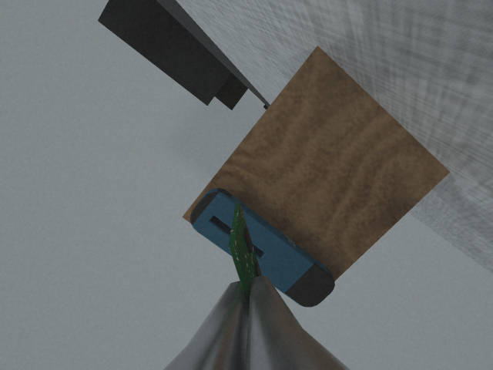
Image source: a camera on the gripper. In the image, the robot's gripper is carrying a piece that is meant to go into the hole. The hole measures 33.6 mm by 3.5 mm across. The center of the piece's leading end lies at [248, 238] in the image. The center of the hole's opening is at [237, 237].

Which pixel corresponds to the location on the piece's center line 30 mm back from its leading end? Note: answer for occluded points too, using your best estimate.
[248, 291]
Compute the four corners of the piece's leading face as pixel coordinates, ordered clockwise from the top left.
[235, 202], [239, 201], [261, 272], [257, 273]
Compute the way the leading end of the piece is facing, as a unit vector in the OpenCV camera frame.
[0.01, -0.26, 0.97]
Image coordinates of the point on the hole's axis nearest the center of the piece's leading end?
[234, 267]
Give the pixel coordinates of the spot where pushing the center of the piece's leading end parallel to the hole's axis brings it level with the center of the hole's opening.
[249, 214]
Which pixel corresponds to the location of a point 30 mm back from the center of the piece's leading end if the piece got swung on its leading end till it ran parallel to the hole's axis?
[248, 291]
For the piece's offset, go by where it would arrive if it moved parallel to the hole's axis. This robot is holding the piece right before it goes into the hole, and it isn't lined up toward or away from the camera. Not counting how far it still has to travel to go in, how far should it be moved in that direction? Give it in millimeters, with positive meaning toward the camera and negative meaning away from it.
-13 mm
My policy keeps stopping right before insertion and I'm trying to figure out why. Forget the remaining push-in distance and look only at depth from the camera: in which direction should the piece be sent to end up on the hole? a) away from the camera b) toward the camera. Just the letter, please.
a
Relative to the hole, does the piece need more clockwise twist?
No.
